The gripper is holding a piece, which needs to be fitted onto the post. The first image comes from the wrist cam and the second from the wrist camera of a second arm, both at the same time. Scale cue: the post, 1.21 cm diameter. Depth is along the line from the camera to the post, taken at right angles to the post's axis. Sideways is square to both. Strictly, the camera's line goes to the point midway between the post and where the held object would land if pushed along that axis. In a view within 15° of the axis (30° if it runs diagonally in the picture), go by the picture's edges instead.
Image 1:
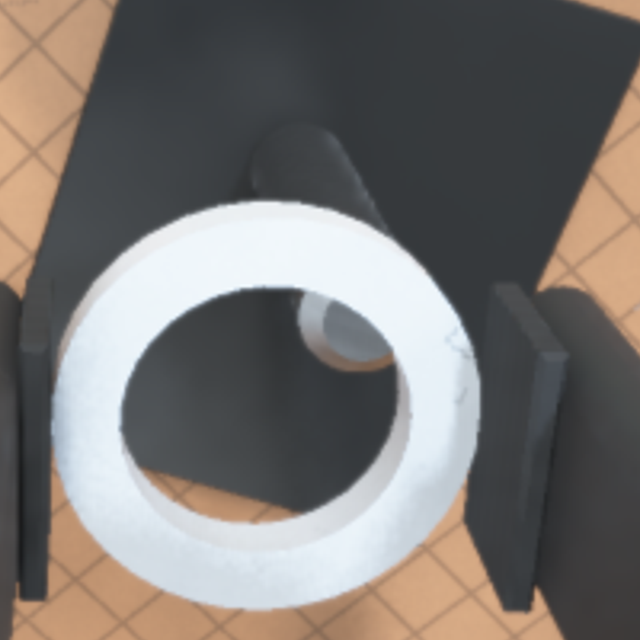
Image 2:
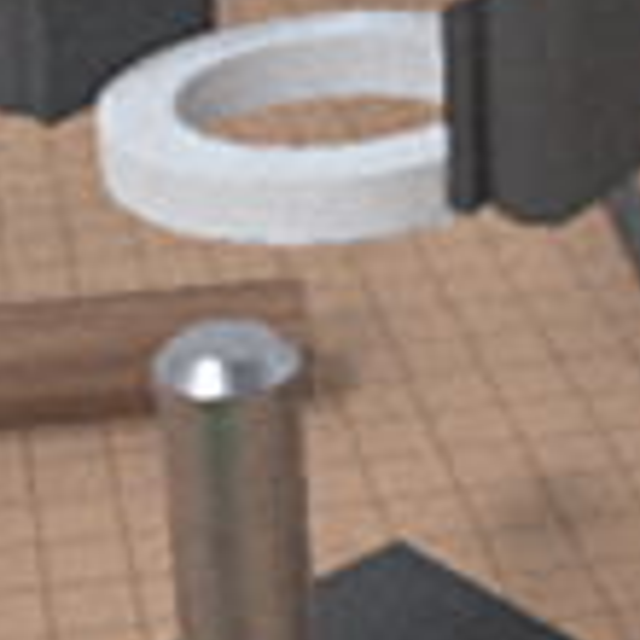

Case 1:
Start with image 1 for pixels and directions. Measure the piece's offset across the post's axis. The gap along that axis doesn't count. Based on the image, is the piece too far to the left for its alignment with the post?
Yes
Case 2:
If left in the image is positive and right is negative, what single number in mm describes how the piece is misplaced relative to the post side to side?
+11 mm
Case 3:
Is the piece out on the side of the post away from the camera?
No
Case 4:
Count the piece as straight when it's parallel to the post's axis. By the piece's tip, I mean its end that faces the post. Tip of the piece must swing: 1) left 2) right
2
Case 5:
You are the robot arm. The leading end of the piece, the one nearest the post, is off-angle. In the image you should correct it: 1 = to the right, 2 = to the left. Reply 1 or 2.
1
